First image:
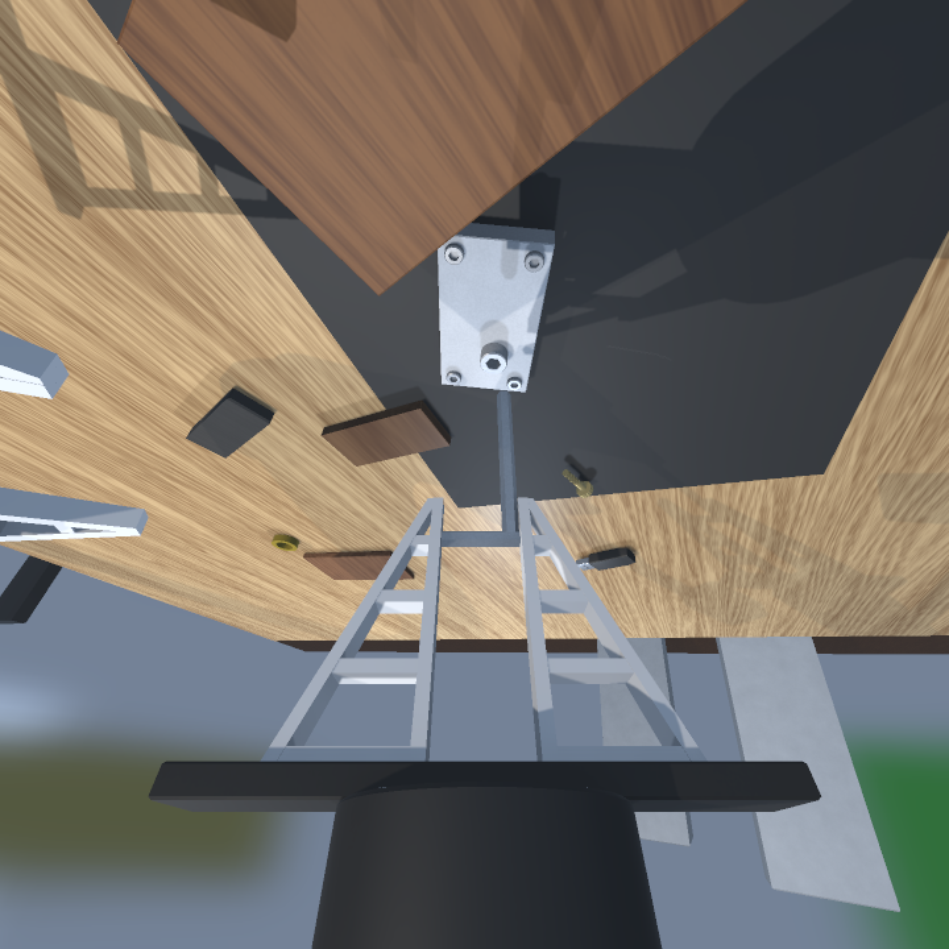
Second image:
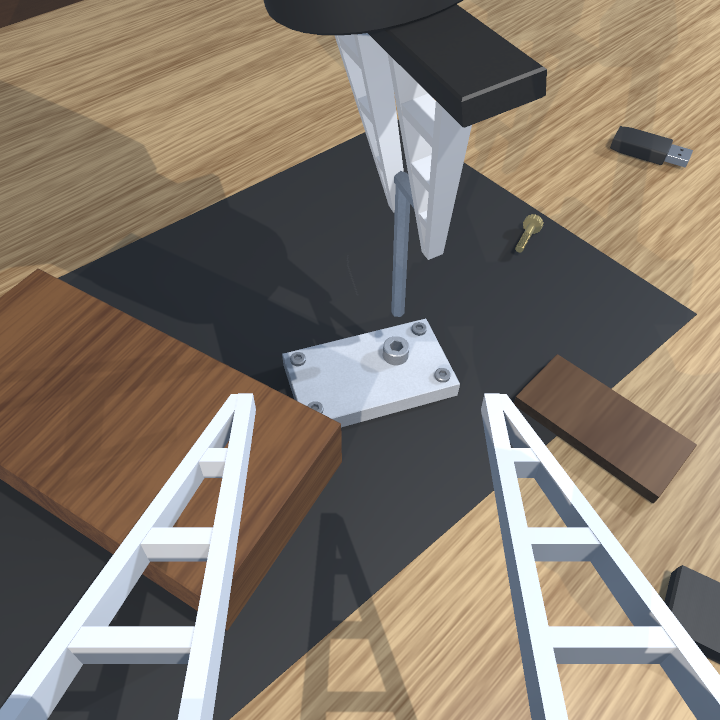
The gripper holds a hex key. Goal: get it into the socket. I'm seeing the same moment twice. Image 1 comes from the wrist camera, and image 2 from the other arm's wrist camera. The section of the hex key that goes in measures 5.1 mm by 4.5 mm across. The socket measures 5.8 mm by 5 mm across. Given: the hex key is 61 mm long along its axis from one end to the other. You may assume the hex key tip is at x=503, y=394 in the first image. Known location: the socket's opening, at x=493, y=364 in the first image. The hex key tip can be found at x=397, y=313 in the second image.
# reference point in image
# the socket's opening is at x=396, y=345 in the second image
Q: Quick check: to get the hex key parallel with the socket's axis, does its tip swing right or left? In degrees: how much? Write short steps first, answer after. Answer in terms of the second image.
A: Tip at x=397, y=313
50 mm back along its center line: x=402, y=204
If it were straight, that would be at x=406, y=212
The difference has a component of 5.1 px left
At about 3.01 px/mm, that's 5.1 / 3.01 = 1.7 mm
Its rear end leans asin(1.7 / 50) = 2° that way, so its tip points right
So: 2° left

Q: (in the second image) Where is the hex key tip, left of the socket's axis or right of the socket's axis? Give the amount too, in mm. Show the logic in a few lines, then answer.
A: Tip at x=397, y=313, socket at x=396, y=345
Gap along the axis ≈ 13.9 mm
Pushed straight in, it lands at x=395, y=335
Its miss has a component of 1.5 px left
Scale that way ≈ 2.45 px/mm
Offset = 1.5 / 2.45 = 0.6 mm
So: 0.6 mm left

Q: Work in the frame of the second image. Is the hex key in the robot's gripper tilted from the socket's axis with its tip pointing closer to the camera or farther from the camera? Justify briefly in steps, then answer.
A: Tip at x=397, y=313
50 mm back along its center line: x=402, y=204
If it were straight, that would be at x=406, y=212
The difference has a component of 8.6 px farther from the camera
At about 1.94 px/mm, that's 8.6 / 1.94 = 4.4 mm
Its rear end leans asin(4.4 / 50) = 5° that way, so its tip points closer to the camera
So: Closer

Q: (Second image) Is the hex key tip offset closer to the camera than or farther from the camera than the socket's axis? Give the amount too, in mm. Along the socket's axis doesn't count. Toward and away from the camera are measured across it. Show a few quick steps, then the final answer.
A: The second image: tip at x=397, y=313, socket at x=396, y=345
The first image: tip at x=503, y=394, socket at x=493, y=364
Let g be the gap along the axis, d the offset away from the second image's camera, and s the offset to the right in the second image
s ≈ -0.6 mm
In the second image it looks 12.8 mm out along the axis: 0.63 g + 0.78 d = 12.8
In the first image it looks 4.9 mm across the axis (right is positive): 0.91 d - 0.41 s = 4.9
Solving: g = 14.0 mm, d = 5.1 mm
So: 5.1 mm farther

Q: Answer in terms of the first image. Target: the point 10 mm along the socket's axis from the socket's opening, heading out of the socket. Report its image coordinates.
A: x=491, y=382

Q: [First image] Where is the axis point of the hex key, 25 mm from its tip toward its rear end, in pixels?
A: x=506, y=448

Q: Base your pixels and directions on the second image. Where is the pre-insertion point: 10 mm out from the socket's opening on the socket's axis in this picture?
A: x=397, y=329

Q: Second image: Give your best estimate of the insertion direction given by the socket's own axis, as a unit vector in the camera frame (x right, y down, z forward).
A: [-0.01, 0.61, 0.79]

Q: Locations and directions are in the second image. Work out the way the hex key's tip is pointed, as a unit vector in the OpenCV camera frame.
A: [0.01, 0.68, 0.74]

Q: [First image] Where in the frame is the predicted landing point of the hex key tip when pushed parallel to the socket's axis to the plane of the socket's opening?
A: x=505, y=368

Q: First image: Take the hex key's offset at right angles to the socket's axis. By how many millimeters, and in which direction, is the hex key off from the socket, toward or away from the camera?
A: 1.7 mm away from the camera
